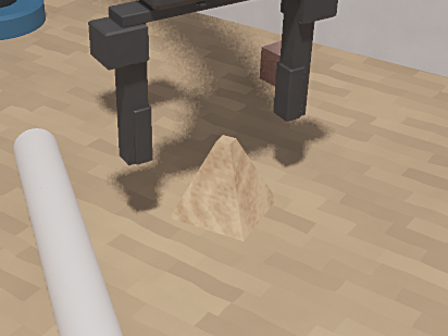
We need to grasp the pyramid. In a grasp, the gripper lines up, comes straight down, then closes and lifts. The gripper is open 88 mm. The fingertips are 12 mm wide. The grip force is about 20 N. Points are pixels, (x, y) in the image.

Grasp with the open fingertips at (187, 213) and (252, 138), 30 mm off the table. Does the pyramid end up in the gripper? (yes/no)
yes
